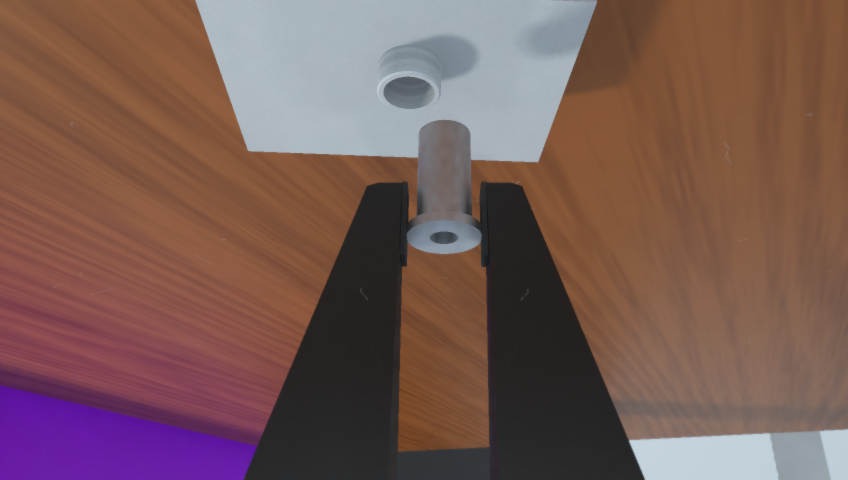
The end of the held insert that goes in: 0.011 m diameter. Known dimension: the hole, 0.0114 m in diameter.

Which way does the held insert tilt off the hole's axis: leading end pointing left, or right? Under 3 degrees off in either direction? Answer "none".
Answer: none
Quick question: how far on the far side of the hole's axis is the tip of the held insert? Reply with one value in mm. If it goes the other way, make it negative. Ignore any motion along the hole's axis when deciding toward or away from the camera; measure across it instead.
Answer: -1
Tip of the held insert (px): (444, 135)
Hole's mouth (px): (409, 93)
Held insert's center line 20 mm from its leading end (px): (444, 218)
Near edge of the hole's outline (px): (408, 76)
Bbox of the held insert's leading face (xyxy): [418, 119, 470, 149]
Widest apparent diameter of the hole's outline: 51 px
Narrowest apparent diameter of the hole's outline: 32 px
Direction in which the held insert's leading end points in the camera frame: [0.02, -0.89, 0.45]
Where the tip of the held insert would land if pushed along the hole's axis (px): (444, 92)
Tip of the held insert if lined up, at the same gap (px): (407, 136)
